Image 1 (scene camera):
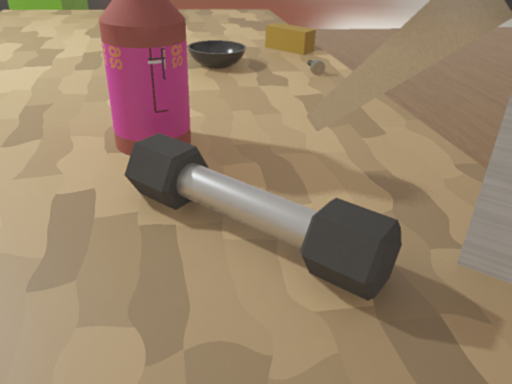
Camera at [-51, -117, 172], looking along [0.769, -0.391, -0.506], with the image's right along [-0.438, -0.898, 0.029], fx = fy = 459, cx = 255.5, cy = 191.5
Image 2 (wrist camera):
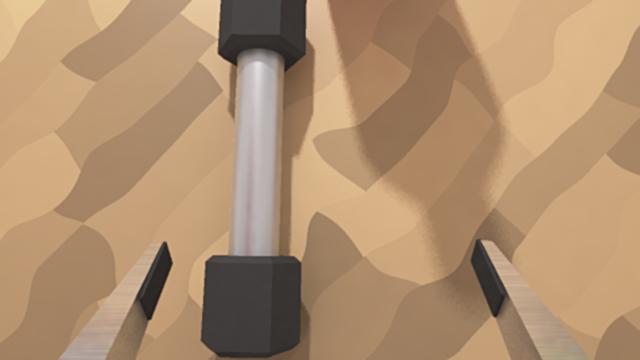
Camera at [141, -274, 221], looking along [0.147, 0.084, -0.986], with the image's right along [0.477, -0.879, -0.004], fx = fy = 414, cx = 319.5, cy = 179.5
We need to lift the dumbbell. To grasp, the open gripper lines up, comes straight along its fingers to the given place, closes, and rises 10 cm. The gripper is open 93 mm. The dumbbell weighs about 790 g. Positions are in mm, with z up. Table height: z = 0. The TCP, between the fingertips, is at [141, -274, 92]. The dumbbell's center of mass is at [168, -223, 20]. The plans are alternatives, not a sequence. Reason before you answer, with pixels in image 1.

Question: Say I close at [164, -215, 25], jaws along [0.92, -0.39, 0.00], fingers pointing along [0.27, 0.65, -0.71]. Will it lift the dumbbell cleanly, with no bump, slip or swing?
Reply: Open fingertips: [237, 167] and [241, 250]
Their height above the table: 25 mm
Way in: clear.
The fingers overlap it by 14 mm from their tips.
They meet a corner or a slope.
That's too steep for friction to hold.
Answer: No

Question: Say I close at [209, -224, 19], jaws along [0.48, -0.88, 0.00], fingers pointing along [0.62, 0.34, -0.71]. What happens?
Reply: Open fingertips: [176, 205] and [261, 154]
Their height above the table: 19 mm
Way in: clear.
The fingers overlap it by 23 mm from their tips.
Width at the pads: 25 mm
Once gripped, the pads press on it about 15° from head-on.
Weight: about 790 g
Center of mass: [248, 204]
That's more twist than the pads can resist.
Answer: It swings in the fingers, since they grip too far from its center of mass.

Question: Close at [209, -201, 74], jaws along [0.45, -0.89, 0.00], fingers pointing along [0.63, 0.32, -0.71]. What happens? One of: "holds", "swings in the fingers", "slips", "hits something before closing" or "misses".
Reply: Open fingertips: [127, 127] and [236, 88]
Their height above the table: 74 mm
Way in: clear.
Between the pads: nothing. They close 43 mm short of it.
Answer: misses
